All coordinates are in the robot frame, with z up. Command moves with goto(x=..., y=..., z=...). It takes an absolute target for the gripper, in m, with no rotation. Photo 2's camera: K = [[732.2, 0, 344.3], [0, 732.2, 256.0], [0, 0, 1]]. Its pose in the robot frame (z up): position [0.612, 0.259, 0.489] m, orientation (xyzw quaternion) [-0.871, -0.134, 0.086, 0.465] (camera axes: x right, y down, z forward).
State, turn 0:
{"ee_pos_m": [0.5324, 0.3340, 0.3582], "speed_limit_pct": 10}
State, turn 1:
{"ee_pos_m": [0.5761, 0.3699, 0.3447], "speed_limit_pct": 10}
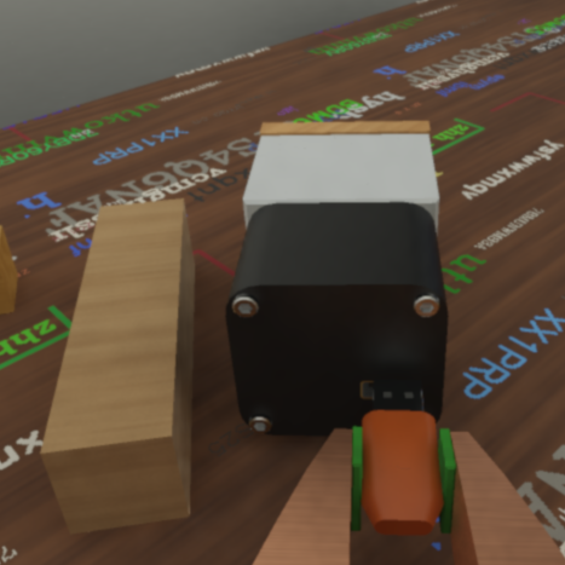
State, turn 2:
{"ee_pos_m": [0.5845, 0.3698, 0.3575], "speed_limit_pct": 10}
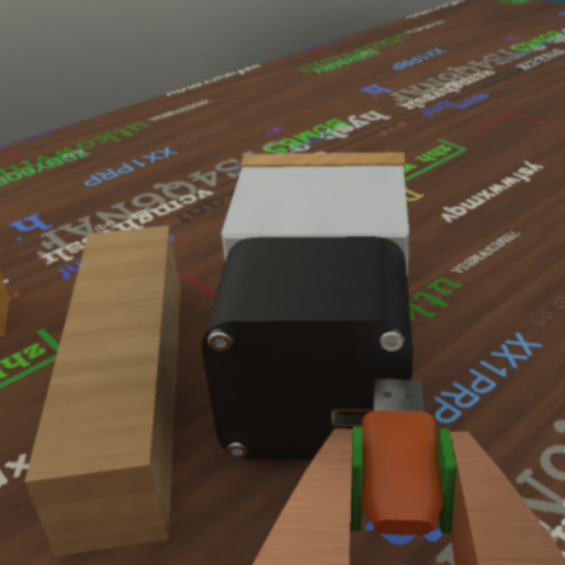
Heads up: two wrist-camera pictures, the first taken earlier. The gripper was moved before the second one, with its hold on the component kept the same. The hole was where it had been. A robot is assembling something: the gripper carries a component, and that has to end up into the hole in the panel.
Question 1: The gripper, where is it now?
[0.5845, 0.3698, 0.3575]
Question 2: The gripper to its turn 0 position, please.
goto(x=0.5324, y=0.3340, z=0.3582)
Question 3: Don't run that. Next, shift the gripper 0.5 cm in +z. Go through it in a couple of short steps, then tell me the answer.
Now at [0.5845, 0.3698, 0.3575]
Move by [0.0000, 0.0000, 0.0050]
x: 0.5845 + 0.0000 = 0.5845
y: 0.3698 + 0.0000 = 0.3698
z: 0.3575 + 0.0050 = 0.3625
Answer: goto(x=0.5845, y=0.3698, z=0.3625)
